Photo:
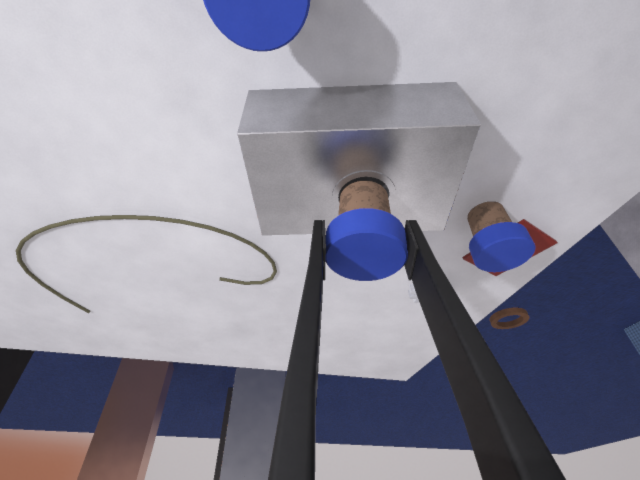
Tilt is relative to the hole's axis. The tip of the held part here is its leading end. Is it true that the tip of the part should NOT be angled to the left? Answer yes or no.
no

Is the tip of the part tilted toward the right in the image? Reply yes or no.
yes

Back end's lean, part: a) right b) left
b
